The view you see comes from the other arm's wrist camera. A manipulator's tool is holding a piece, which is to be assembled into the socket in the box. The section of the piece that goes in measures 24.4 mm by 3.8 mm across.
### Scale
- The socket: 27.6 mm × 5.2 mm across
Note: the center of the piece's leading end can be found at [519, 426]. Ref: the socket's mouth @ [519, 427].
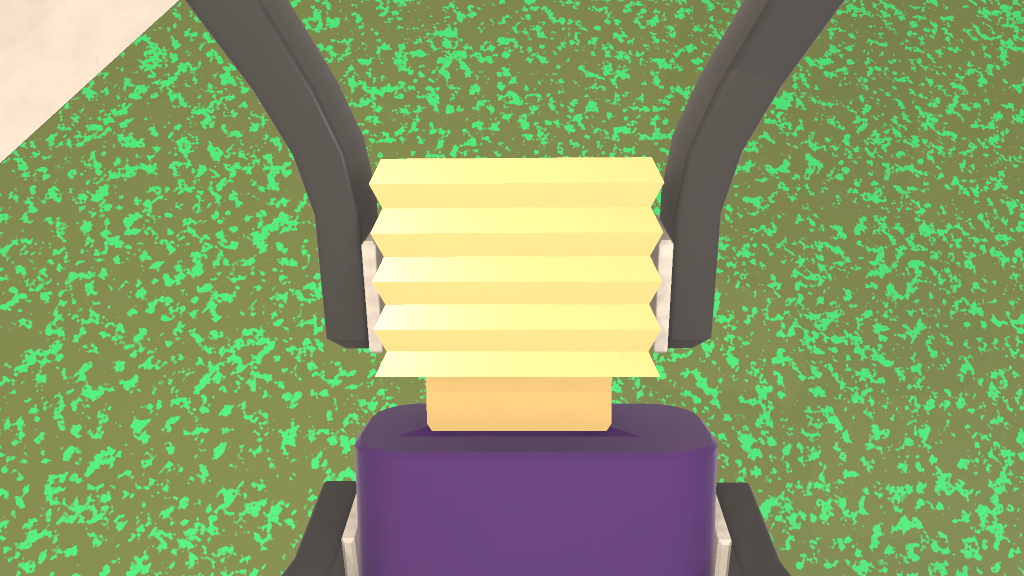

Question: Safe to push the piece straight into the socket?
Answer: Yes. It's lined up and straight, so push it straight in.
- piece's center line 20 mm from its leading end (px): [518, 279]
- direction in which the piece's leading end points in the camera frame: [0.01, 0.99, 0.15]
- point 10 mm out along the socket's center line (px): [518, 355]
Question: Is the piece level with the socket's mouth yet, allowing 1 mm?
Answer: yes
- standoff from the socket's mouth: 0.2 mm
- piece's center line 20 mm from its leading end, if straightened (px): [518, 279]
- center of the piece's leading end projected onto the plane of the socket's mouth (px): [519, 427]
